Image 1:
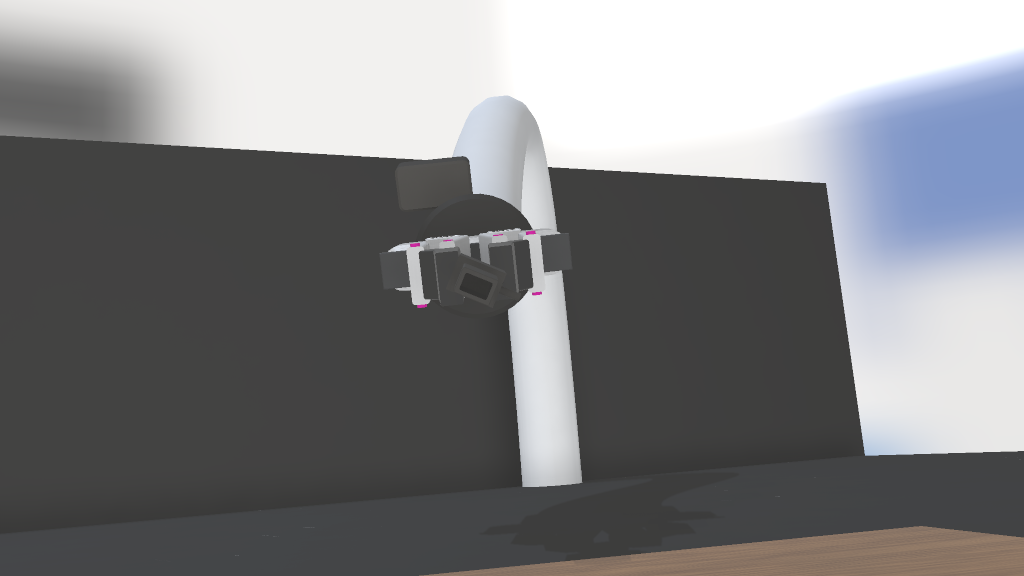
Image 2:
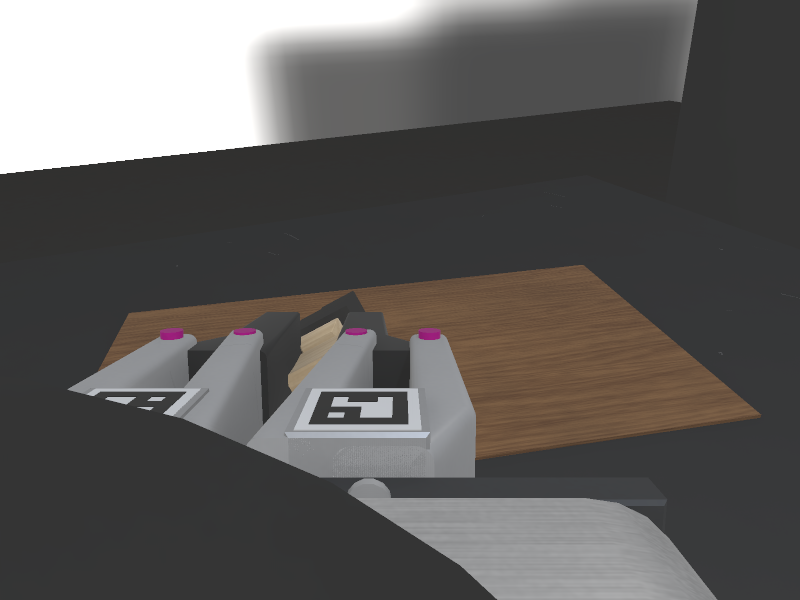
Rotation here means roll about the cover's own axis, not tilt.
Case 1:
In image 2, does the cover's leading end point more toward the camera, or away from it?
away
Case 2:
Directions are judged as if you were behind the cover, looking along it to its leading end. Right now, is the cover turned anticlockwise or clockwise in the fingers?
anticlockwise
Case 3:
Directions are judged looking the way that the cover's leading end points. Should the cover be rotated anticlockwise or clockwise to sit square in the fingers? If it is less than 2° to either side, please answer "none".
clockwise
